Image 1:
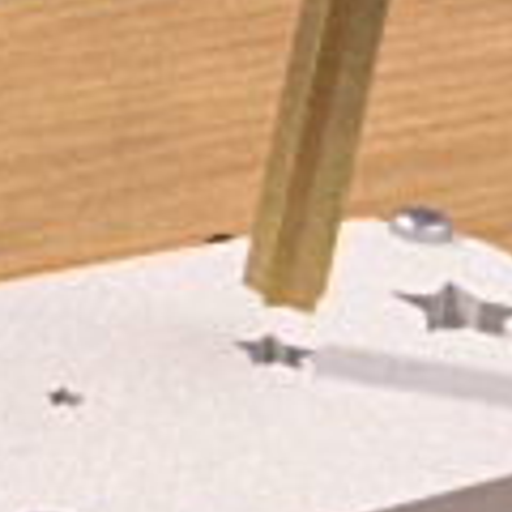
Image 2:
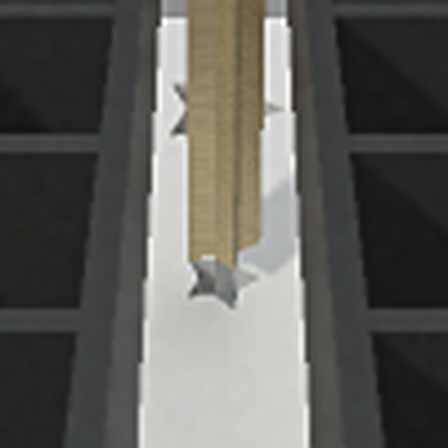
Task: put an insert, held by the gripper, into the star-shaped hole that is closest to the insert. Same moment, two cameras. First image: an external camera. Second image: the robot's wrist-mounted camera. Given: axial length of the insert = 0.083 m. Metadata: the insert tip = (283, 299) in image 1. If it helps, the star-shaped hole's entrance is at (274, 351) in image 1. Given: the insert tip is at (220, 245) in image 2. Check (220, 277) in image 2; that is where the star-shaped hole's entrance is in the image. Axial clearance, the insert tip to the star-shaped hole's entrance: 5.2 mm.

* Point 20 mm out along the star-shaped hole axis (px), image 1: (310, 149)
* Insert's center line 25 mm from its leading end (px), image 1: (339, 44)
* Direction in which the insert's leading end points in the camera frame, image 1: [-0.20, 0.97, 0.15]
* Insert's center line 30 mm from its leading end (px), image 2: (221, 28)
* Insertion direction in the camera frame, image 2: [0.00, 0.81, 0.58]
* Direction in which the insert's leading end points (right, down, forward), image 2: [0.00, 0.84, 0.54]
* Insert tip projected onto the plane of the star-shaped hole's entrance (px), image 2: (220, 277)
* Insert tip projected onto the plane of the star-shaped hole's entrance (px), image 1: (274, 351)
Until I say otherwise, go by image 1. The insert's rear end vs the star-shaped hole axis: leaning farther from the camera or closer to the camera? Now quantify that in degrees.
Farther, 2°
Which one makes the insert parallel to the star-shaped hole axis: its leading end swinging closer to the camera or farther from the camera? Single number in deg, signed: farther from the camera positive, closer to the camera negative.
2
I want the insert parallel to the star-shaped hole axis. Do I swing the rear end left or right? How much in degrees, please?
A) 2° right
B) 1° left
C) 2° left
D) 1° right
C
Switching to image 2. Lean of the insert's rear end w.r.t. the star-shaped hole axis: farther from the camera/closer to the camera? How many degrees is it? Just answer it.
Farther, 3°
